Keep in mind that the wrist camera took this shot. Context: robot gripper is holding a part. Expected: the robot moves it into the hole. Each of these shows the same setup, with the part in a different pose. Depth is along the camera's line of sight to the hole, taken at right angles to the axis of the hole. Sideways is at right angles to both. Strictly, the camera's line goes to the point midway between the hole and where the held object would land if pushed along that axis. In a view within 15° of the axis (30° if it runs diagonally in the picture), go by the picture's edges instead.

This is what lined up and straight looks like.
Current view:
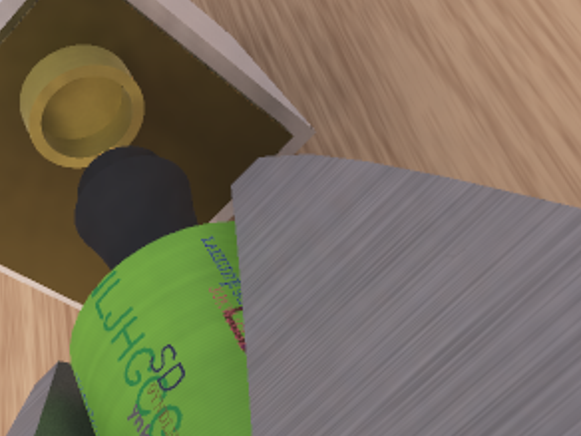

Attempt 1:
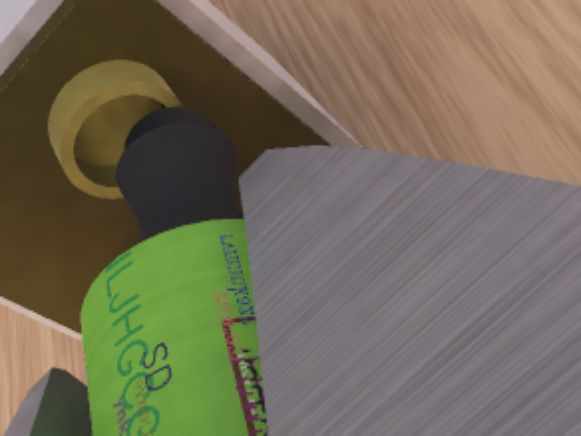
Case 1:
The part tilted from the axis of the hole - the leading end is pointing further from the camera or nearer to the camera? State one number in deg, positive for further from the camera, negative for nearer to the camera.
-3

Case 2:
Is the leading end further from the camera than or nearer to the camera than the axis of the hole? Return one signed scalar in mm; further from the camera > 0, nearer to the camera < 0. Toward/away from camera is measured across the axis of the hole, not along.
3
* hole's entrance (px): [125, 142]
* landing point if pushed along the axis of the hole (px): [166, 135]

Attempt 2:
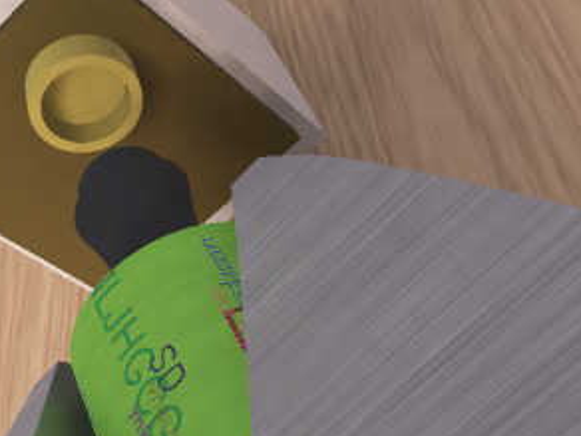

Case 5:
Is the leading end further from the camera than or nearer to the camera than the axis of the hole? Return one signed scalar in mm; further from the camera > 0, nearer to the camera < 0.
-1
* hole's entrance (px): [86, 105]
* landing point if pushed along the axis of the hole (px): [97, 94]

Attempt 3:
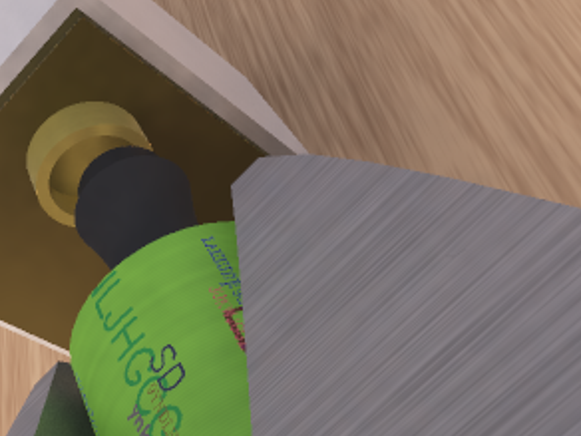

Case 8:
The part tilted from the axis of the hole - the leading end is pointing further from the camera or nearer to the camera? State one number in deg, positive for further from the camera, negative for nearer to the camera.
-1

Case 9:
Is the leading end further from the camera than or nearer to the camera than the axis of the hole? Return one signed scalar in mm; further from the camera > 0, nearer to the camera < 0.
-3
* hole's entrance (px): [97, 177]
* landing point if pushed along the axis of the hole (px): [106, 153]

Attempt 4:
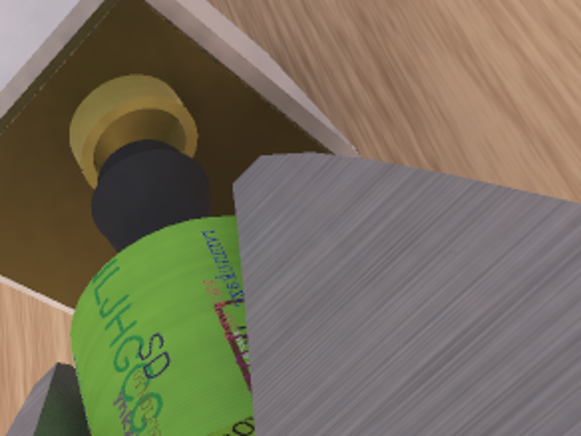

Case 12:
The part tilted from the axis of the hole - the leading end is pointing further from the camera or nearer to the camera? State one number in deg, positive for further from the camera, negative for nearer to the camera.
3

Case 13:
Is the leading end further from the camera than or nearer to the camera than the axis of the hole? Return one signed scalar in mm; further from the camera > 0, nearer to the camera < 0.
-3
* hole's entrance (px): [140, 150]
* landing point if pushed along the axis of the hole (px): [121, 140]

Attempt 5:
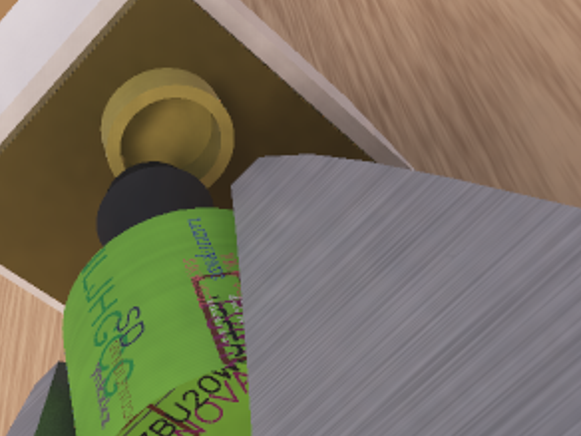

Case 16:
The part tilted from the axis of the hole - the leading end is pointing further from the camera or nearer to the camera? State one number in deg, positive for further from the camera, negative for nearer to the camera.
0

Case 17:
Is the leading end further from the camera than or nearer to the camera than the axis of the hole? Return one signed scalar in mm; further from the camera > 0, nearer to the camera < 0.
5
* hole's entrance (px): [171, 145]
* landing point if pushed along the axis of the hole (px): [145, 191]

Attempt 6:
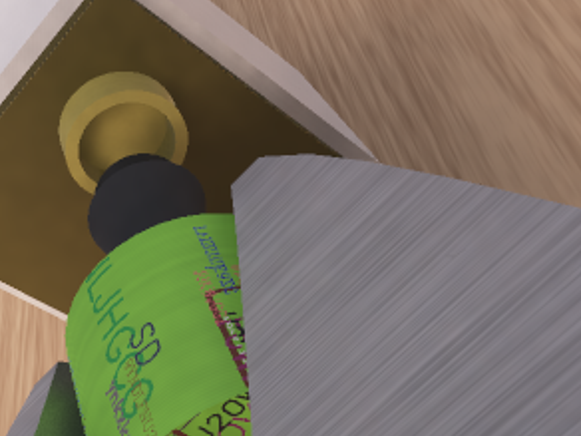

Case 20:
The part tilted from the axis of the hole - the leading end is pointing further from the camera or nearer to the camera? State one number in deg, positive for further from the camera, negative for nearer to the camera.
0

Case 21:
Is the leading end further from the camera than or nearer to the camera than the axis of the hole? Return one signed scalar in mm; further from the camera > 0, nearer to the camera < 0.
2
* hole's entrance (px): [127, 147]
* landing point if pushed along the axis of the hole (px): [126, 162]

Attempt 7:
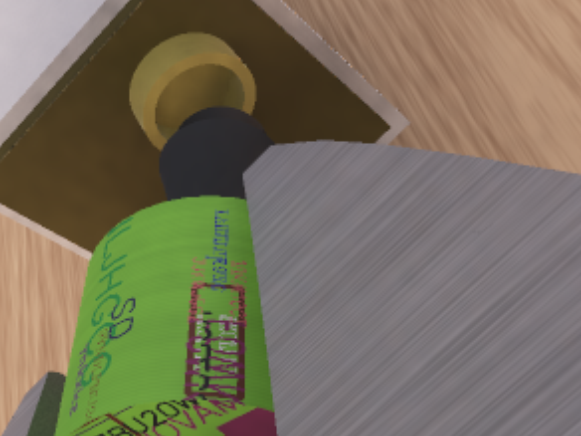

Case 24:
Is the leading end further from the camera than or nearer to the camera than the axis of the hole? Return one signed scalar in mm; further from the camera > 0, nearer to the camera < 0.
-4
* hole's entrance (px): [200, 106]
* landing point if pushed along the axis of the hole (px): [186, 93]
